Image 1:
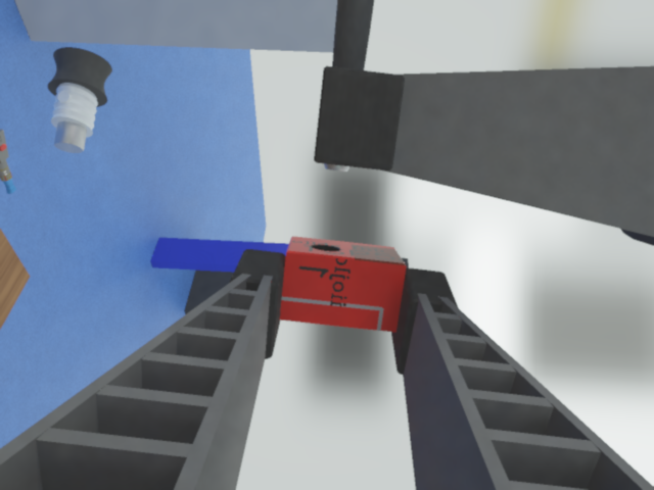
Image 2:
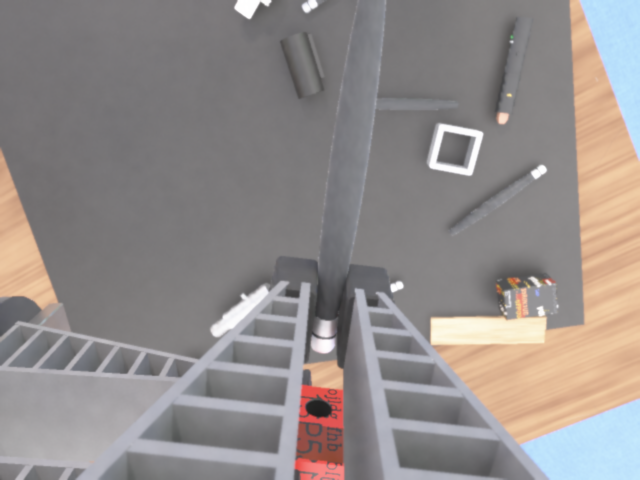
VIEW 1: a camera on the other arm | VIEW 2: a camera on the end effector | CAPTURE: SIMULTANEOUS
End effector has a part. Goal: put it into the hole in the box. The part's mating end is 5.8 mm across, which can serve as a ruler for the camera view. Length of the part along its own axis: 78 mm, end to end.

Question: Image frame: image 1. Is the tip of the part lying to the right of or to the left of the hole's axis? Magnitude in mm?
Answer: Right, 0.3 mm
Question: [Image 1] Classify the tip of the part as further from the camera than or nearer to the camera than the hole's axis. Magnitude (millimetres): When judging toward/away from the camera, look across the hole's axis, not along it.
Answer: Nearer, 1.4 mm
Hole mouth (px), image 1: [325, 247]
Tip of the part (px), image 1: [336, 170]
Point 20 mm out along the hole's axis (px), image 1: [335, 161]
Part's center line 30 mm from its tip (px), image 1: [352, 27]
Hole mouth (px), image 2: [318, 407]
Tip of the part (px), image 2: [321, 346]
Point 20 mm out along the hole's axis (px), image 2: [328, 340]
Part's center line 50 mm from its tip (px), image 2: [352, 137]
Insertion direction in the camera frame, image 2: [-0.11, 0.92, 0.38]
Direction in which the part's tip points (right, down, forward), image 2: [-0.12, 0.92, 0.38]
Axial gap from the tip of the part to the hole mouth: 18.2 mm
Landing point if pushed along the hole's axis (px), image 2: [313, 407]
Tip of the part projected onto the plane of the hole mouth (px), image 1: [327, 249]
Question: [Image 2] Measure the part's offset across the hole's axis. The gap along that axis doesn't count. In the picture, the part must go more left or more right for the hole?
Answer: More right
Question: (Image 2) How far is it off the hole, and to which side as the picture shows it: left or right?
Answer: 1.3 mm to the left
